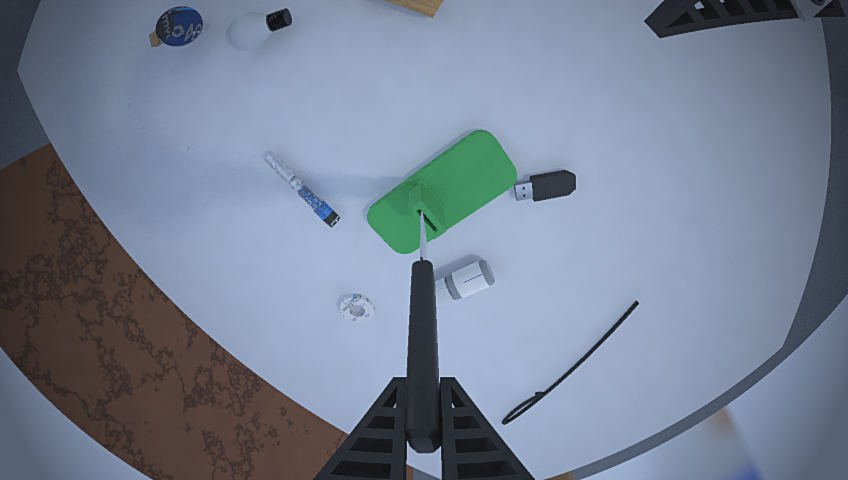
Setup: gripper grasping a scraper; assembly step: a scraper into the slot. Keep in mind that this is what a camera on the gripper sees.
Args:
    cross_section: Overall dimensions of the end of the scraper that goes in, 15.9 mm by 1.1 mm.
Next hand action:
Twist the scraper 30.4° anticlockwise, as seen from its rear end. Shift the scraper 2.1 mm to the right and 3.9 mm further from the camera. Then push it straight in.
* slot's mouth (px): (427, 221)
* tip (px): (423, 222)
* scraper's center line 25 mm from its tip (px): (423, 246)
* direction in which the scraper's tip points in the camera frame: [0.00, -0.52, 0.86]
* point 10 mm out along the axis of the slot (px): (427, 229)
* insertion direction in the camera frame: [0.00, -0.52, 0.86]
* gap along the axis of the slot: 9.0 mm
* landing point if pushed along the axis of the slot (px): (423, 215)
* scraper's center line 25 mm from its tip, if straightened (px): (423, 246)
